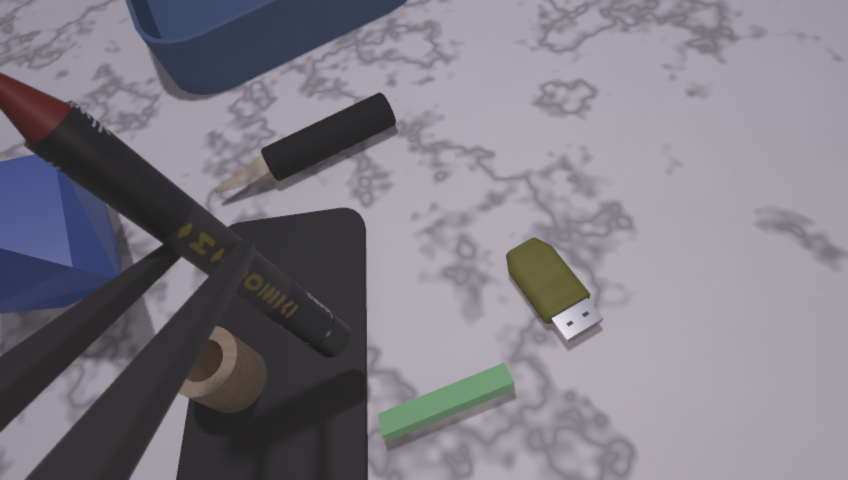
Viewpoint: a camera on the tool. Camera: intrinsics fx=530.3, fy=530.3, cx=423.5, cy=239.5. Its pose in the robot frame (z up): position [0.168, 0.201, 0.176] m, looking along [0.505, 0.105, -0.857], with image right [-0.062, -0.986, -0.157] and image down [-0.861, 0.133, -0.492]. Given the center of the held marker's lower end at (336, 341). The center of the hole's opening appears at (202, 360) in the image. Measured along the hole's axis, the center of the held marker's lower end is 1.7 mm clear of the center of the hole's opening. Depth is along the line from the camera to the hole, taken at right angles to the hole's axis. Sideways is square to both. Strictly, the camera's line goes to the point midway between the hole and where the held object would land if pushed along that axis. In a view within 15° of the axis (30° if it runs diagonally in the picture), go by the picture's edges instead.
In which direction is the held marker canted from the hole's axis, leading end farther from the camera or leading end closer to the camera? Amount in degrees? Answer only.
closer, 19 degrees
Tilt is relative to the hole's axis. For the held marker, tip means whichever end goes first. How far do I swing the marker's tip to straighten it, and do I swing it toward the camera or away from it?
19°, away from the camera
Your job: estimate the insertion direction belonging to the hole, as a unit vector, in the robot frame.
[0.00, 0.00, -1.00]
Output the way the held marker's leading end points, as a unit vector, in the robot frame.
[-0.16, -0.29, -0.94]
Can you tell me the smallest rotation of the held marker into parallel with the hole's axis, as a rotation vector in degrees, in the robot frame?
[17, -9, 0]
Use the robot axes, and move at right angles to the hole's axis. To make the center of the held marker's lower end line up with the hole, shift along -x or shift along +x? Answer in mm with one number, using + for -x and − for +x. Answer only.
1
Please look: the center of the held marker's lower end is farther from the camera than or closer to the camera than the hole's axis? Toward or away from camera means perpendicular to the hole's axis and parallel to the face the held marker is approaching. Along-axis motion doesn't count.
closer
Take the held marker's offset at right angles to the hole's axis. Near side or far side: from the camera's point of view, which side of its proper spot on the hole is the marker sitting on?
Near side
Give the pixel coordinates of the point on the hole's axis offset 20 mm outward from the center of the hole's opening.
(165, 339)
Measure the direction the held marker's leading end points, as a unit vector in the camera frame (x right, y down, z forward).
[0.45, 0.56, 0.70]
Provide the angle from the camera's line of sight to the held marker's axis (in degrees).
45 degrees
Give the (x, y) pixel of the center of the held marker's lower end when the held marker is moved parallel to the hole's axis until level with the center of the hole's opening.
(338, 343)
